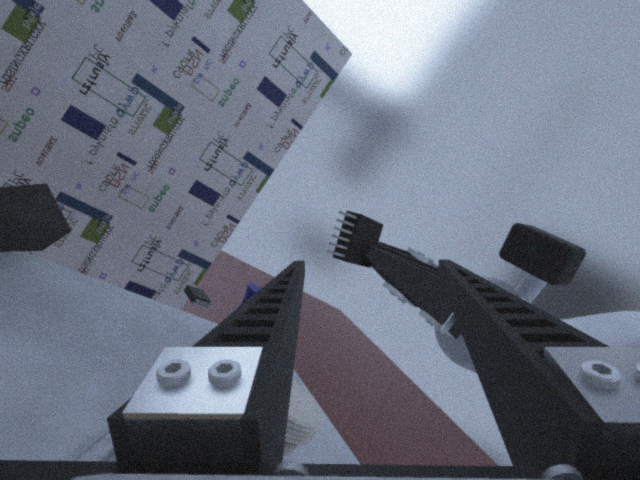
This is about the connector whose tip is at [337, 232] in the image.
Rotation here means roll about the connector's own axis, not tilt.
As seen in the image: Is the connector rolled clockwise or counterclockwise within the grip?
counterclockwise
